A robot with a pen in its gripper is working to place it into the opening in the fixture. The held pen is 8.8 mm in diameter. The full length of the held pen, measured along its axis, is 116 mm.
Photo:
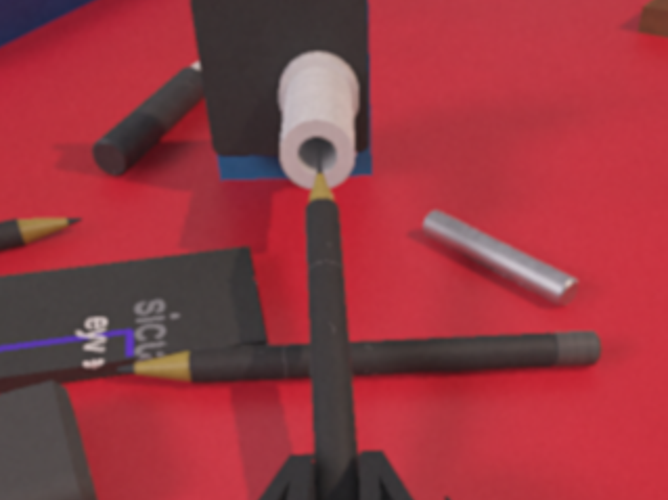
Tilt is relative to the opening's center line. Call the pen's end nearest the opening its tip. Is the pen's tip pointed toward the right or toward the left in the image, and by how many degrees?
Toward the left, 3°
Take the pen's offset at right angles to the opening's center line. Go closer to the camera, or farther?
Closer.
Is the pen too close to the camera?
No.
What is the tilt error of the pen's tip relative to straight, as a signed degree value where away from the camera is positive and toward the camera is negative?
-11°
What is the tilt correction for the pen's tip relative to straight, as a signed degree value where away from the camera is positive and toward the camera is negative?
+11°
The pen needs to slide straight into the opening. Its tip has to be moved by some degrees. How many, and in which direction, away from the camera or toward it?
11 degrees, away from the camera.
